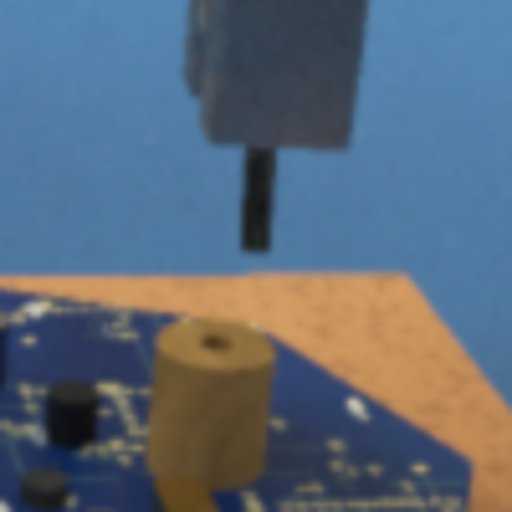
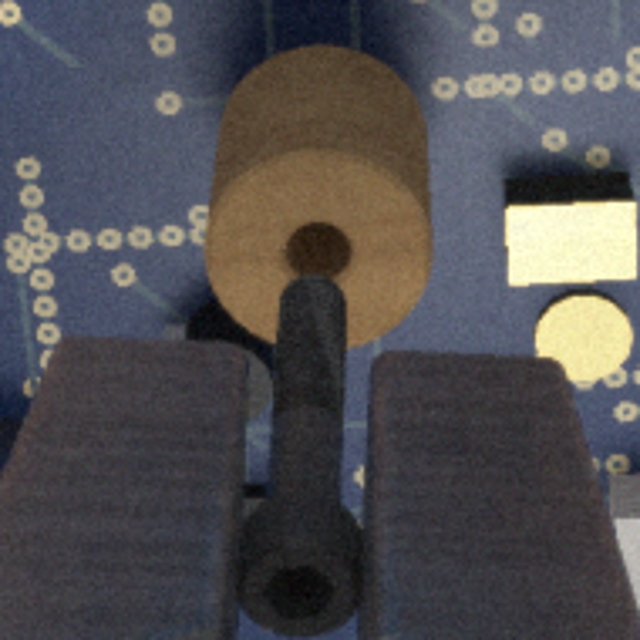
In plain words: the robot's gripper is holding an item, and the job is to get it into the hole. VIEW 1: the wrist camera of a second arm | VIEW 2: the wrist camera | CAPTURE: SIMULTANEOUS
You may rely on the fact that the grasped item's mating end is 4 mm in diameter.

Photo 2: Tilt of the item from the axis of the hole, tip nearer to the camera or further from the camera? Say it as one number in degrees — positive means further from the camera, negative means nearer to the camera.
-3
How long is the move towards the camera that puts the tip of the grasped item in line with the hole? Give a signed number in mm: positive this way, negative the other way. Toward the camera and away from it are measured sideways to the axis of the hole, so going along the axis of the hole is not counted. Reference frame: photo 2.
-3.6
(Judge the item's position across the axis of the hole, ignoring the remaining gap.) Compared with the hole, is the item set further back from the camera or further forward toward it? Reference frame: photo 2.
Further forward
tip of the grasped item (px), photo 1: (255, 248)
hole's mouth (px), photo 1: (216, 341)
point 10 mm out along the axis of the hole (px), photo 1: (224, 265)
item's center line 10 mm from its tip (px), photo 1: (259, 170)
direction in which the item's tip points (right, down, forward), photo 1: [-0.04, 0.94, 0.34]
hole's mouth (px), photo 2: (318, 255)
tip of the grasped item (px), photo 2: (313, 301)
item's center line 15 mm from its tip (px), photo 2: (305, 457)
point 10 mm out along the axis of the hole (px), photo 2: (315, 336)
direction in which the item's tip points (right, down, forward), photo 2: [0.02, -0.40, 0.91]
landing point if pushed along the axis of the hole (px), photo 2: (317, 204)
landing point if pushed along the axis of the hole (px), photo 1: (245, 341)
